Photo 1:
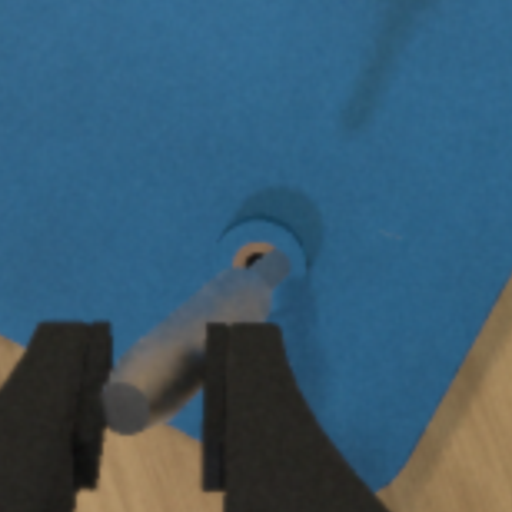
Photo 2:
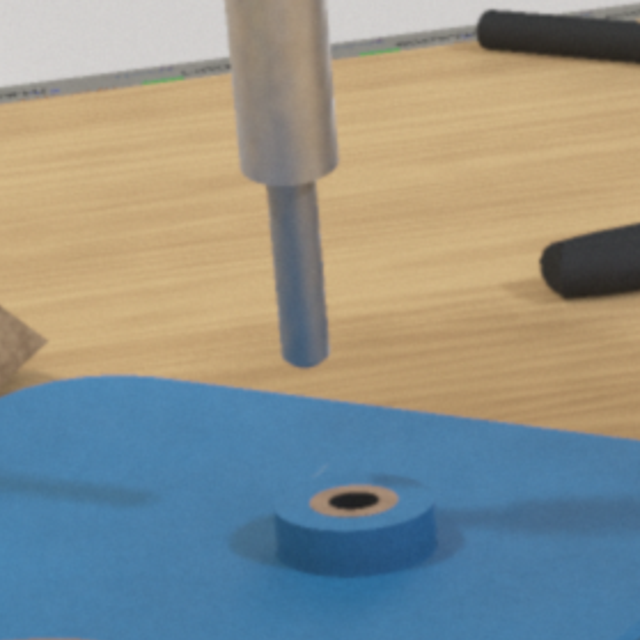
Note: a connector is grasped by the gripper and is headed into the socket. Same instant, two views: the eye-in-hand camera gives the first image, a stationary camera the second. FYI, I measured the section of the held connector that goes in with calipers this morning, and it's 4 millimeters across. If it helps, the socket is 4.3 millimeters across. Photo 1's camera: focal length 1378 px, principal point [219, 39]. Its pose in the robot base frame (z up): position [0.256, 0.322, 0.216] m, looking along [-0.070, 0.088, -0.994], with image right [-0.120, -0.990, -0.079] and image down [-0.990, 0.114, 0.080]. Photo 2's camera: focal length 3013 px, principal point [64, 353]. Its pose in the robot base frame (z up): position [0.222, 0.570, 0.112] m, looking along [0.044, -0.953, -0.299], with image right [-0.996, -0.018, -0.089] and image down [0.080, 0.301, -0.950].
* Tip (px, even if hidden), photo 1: [277, 263]
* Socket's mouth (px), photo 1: [258, 267]
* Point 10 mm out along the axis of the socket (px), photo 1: [254, 285]
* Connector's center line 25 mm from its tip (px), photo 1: [223, 314]
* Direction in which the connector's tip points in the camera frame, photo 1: [0.29, -0.08, 0.95]
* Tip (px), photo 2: [306, 359]
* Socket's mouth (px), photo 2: [353, 501]
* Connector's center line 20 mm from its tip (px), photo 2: [287, 140]
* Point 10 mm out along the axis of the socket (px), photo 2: [346, 386]
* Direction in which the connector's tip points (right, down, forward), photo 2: [0.11, 0.86, 0.49]
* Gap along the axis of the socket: 11.4 mm
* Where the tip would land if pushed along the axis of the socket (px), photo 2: [315, 489]
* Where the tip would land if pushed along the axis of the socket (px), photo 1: [280, 244]

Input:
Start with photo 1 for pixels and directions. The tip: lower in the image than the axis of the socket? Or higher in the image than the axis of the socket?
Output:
Higher

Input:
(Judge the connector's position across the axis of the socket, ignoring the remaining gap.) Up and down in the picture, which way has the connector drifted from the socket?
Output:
Up

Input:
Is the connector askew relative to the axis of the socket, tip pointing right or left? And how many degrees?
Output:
12° right
